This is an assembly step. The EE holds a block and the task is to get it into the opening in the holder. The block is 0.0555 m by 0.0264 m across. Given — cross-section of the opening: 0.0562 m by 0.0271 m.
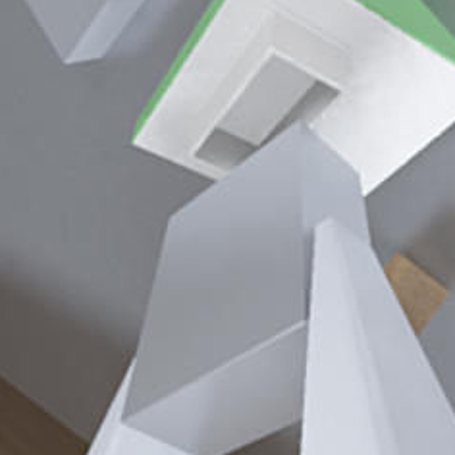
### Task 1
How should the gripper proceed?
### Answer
Tilt the block's tail end 8.1 deg further from the camera, pivoting on its leading end. Turn it 13.7 deg anticlockwise, as seen from its tail end. Shift the block 1.6 mm to the left and 2.9 mm further from the camera. Then slide it straight in.

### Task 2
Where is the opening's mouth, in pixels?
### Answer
[262, 126]

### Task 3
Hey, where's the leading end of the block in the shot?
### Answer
[261, 195]

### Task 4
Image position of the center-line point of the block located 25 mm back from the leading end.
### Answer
[257, 256]

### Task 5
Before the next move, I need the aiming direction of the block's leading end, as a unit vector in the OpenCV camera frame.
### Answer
[0.00, -0.62, 0.78]

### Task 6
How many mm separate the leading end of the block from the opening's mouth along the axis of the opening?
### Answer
34.4 mm
